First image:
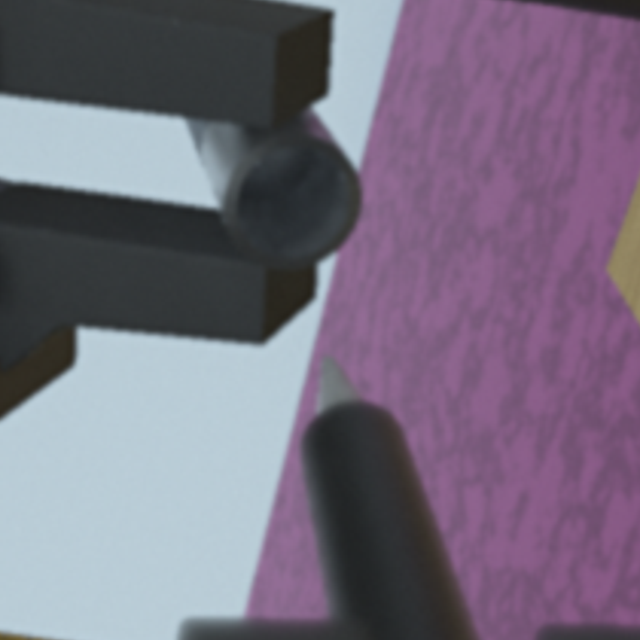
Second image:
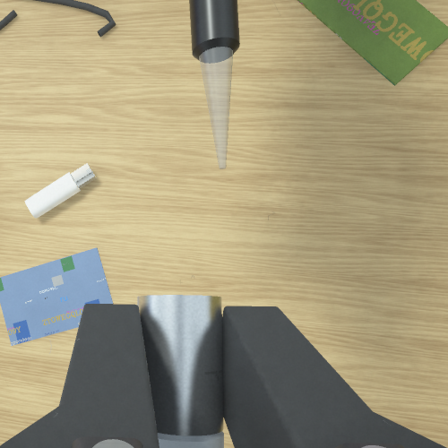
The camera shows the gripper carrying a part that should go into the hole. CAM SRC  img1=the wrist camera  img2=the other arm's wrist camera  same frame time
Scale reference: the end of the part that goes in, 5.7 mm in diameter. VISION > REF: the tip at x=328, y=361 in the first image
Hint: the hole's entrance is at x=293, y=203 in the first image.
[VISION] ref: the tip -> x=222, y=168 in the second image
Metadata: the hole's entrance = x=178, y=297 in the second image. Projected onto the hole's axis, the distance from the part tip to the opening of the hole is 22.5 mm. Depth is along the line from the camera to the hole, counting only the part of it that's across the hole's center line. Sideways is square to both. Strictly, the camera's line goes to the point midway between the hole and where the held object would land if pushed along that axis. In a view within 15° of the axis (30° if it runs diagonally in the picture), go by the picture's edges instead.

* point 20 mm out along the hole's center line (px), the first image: x=329, y=269
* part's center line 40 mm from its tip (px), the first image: x=383, y=561
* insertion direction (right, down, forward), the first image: [-0.06, -0.46, 0.89]
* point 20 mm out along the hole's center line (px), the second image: x=178, y=182
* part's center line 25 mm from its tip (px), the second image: x=214, y=26
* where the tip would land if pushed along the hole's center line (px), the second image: x=224, y=297
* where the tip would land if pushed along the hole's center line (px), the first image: x=289, y=276
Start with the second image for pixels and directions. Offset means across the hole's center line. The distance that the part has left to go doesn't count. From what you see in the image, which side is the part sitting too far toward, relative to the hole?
The right
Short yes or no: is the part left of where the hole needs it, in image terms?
No
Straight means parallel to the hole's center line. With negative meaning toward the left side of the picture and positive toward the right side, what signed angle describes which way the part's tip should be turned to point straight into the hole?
-3°
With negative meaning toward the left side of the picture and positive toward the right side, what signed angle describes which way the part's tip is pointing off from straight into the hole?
+3°
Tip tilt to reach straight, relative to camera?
6° toward the camera.
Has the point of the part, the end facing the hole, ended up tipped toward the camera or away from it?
Away from it
